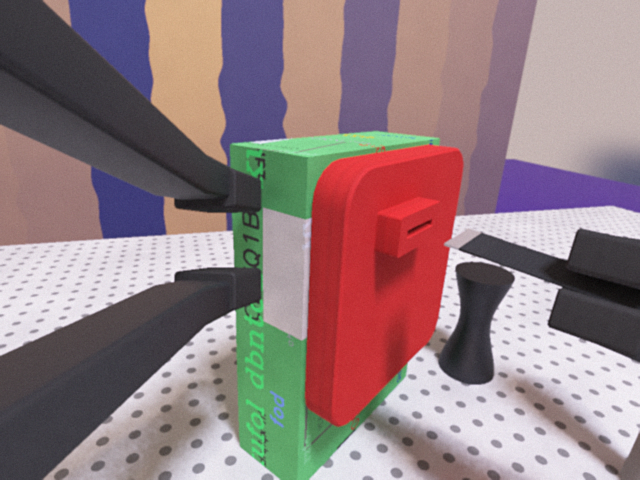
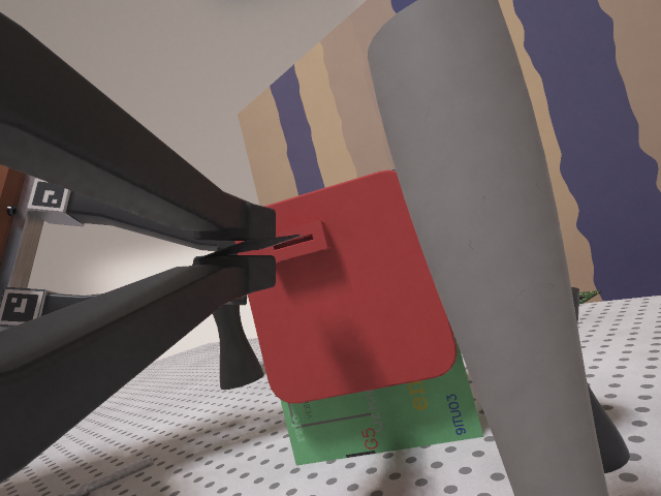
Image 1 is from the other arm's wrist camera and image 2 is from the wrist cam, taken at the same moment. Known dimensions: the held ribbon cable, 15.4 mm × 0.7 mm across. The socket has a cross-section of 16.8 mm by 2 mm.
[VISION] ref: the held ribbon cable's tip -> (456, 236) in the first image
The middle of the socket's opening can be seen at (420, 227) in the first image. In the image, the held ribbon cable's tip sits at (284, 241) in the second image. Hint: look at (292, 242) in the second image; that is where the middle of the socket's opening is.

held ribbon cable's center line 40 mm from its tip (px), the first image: (626, 293)
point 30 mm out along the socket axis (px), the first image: (530, 255)
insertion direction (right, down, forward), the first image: [-0.78, -0.25, 0.57]
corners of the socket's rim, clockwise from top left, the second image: (273, 245), (311, 234), (313, 239), (274, 250)
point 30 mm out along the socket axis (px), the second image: (265, 239)
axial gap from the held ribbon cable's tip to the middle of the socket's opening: 10.8 mm
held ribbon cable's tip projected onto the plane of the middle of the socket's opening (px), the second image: (292, 242)
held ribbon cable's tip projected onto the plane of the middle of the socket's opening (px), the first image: (421, 227)

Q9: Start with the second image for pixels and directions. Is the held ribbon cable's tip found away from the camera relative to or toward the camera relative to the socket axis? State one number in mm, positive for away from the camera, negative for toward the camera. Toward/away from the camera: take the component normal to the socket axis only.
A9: 0.0

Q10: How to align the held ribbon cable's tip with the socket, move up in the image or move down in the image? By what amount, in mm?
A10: down, 0.2 mm

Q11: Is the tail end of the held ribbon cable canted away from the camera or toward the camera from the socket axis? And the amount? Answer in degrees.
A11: away, 1 degree

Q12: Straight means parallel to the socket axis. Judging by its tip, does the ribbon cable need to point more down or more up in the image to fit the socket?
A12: down

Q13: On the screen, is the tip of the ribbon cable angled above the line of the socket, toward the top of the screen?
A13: Yes

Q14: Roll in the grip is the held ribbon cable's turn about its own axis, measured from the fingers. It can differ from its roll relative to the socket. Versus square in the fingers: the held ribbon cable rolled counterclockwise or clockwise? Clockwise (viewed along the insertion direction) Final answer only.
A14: counterclockwise

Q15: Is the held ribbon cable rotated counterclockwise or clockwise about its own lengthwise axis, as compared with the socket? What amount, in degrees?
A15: counterclockwise, 3 degrees

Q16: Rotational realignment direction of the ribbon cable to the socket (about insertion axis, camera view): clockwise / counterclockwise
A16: clockwise
